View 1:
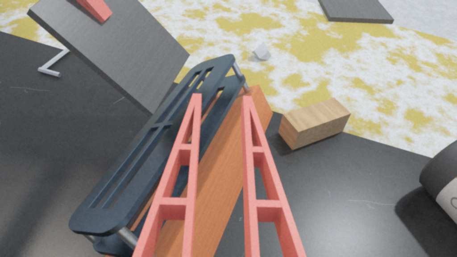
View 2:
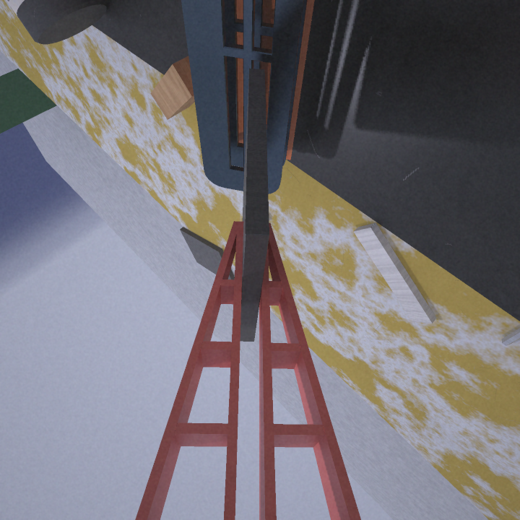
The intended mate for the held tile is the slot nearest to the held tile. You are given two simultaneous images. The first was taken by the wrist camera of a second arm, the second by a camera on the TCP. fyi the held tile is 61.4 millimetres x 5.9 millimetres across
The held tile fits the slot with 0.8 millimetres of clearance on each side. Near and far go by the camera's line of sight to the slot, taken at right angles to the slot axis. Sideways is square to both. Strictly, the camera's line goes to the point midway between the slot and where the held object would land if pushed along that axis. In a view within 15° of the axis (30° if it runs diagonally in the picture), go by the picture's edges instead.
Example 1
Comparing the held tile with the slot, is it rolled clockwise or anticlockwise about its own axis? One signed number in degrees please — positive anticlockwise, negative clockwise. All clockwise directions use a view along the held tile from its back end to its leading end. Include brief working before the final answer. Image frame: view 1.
Across its leading end, its midline runs from [150, 115] to [187, 56]
Matched to the slot, that would run from [151, 115] to [187, 56]
So it's rolled about 1° clockwise
Answer: -1

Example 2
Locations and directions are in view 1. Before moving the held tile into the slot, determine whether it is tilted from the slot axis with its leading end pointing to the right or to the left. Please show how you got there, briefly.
Leading end at [170, 83]
50 mm back along its center line: [112, 28]
If it were straight, that would be at [127, 17]
The difference has a component of 18.3 px to the left
At about 1.63 px/mm, that's 18.3 / 1.63 = 11.2 mm
Its back end leans asin(11.2 / 50) = 13° that way, so its leading end points to the right
Answer: Right

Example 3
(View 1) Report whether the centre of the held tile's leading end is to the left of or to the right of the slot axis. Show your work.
Leading end at [170, 83], slot at [180, 94]
Gap along the axis ≈ 11.3 mm
Pushed straight in, it lands at [179, 96]
Its miss has a component of 2.1 px to the left
Scale that way ≈ 1.41 px/mm
Offset = 2.1 / 1.41 = 1.5 mm
Answer: Left

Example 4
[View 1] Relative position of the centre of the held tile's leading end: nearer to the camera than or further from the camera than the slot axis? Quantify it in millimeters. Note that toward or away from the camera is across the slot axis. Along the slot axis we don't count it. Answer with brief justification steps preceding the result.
View 1: leading end at [170, 83], slot at [180, 94]
View 2: leading end at [252, 138], slot at [258, 127]
Let g be the gap along the axis, d the offset away from view 1's camera, and s the offset to the right in view 1
s ≈ -1.5 mm
In view 1 it looks 9.7 mm out along the axis: 0.94 g + 0.34 d = 9.7
In view 2 it looks -1.3 mm across the axis (right is positive): 0.83 d - 0.55 s = -1.3
Solving: g = 11.2 mm, d = -2.6 mm
Answer: Nearer, 2.6 mm
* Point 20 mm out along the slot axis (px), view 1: [165, 71]
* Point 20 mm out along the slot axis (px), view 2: [249, 156]
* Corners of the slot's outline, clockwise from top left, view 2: [252, 60], [270, 63], [263, 175], [250, 173]
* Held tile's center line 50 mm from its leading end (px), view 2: [251, 219]
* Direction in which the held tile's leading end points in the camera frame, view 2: [-0.01, -0.80, 0.60]
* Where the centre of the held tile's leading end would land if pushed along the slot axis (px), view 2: [257, 121]

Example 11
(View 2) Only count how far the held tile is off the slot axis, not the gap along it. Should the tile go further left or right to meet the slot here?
right

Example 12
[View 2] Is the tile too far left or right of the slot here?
left
